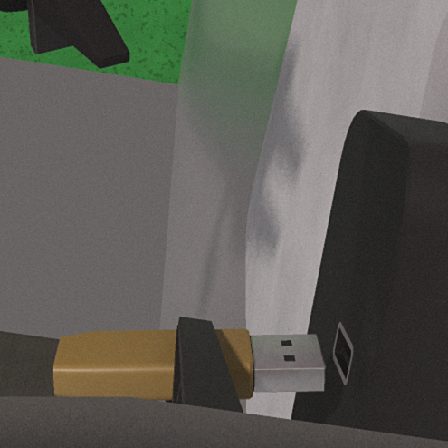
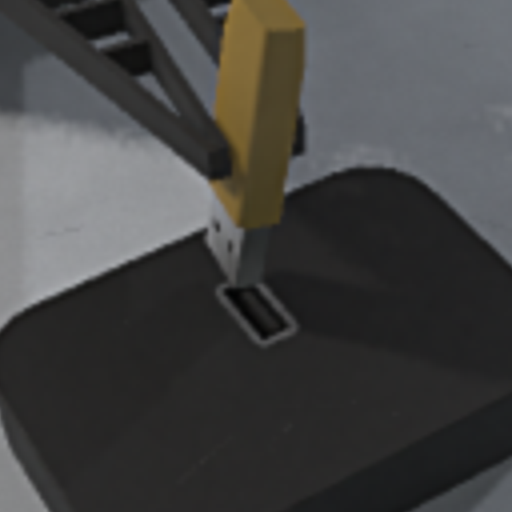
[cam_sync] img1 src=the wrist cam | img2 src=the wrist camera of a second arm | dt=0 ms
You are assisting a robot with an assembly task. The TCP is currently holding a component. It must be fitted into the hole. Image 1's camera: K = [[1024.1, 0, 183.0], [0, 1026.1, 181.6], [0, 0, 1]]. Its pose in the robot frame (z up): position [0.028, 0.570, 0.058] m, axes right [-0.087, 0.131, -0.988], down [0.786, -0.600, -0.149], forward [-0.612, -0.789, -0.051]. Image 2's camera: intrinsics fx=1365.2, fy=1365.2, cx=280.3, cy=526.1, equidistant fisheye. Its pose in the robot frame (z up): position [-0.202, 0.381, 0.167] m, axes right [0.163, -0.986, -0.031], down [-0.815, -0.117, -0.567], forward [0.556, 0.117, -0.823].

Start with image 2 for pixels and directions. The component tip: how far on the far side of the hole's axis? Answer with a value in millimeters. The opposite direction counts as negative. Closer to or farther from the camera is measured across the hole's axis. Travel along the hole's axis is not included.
6
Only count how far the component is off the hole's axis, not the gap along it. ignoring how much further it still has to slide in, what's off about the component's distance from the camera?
it's too far
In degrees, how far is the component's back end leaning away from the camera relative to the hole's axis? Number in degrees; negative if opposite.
3.5
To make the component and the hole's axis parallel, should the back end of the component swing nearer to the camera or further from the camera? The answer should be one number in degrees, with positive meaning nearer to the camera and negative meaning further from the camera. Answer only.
3.5
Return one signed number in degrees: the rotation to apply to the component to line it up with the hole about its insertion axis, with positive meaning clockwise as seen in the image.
-8.0
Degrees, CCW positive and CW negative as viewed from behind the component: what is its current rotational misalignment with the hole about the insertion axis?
-8.0°
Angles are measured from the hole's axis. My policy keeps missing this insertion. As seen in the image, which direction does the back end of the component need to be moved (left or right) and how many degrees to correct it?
Left, 9.4 degrees
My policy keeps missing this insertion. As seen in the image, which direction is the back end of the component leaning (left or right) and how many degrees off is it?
Right, 9.4 degrees
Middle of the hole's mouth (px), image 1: (342, 352)
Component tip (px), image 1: (321, 361)
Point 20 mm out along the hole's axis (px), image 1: (231, 336)
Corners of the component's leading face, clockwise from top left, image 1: (317, 333), (326, 368), (325, 392), (316, 356)
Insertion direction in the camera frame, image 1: [0.99, 0.15, 0.05]
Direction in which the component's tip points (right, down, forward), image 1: [1.00, -0.02, -0.01]
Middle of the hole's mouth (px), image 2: (255, 309)
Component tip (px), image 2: (233, 262)
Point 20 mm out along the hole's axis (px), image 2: (249, 211)
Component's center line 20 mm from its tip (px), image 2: (248, 157)
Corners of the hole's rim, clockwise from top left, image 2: (220, 290), (249, 277), (292, 327), (262, 341)
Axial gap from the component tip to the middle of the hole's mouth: 5 mm
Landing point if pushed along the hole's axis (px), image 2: (235, 284)
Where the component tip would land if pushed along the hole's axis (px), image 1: (349, 365)
